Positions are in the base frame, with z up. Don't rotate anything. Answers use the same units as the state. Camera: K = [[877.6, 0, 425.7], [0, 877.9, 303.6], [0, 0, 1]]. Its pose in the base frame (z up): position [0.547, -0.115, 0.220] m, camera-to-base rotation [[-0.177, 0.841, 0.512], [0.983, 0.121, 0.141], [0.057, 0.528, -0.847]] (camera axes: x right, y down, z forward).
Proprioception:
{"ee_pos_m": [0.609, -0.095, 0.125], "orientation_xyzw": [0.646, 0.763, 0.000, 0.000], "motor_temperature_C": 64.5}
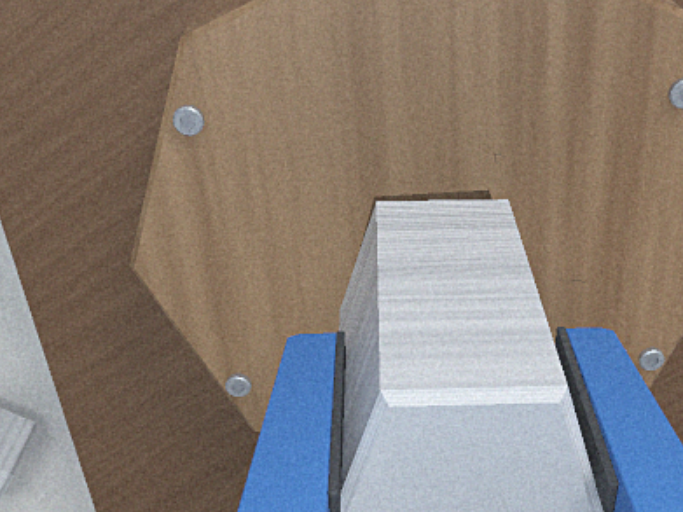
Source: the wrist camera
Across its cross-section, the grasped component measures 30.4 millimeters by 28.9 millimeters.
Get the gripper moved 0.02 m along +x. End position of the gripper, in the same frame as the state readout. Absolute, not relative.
[0.629, -0.095, 0.125]
